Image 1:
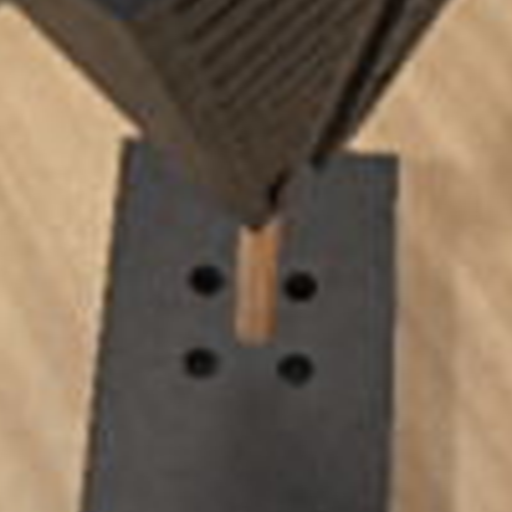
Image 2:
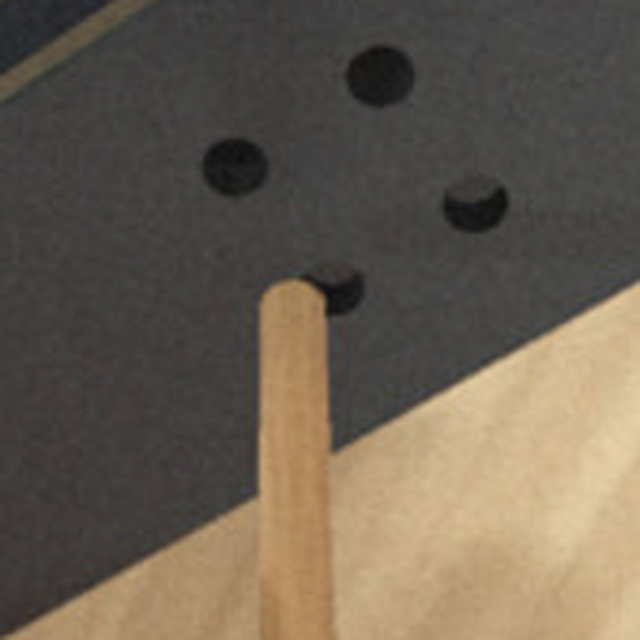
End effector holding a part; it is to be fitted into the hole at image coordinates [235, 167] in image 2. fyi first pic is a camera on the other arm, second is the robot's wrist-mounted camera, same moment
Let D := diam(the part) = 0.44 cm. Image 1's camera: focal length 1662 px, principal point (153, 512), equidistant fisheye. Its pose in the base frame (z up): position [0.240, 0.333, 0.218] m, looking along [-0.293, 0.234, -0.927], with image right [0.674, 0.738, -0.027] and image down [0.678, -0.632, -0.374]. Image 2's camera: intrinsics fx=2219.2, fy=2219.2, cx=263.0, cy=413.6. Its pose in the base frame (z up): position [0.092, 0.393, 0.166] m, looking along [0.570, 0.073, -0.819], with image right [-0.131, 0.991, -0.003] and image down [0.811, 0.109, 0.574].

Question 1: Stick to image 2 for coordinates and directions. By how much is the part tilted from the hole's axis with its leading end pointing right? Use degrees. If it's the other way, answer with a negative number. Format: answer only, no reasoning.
0.0
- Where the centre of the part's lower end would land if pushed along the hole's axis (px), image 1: (251, 364)
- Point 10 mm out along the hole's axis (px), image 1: (199, 326)
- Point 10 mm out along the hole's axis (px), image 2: (233, 238)
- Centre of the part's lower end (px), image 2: (292, 305)
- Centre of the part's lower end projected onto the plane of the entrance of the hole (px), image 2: (291, 232)
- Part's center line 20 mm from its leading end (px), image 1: (258, 245)
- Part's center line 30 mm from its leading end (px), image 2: (296, 580)
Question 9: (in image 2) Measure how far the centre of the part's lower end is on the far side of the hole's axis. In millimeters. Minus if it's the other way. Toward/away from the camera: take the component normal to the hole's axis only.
+5
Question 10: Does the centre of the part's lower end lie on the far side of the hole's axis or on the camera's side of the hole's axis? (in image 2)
Far side
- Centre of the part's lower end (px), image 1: (253, 328)
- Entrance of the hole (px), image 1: (199, 363)
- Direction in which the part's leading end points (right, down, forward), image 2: [0.00, -0.57, 0.82]
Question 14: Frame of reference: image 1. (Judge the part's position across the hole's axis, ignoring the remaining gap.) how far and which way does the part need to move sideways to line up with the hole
7 mm left
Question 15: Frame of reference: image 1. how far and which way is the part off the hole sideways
7 mm right
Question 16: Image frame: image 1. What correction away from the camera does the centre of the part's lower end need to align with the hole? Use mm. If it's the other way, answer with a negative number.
0
